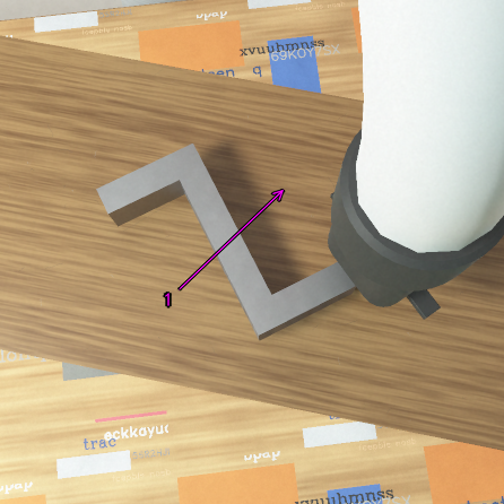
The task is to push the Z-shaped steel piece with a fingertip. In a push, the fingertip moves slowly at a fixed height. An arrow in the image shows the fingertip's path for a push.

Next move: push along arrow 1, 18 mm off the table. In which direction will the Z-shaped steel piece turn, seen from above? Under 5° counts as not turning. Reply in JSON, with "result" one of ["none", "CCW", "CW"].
{"result": "CCW"}
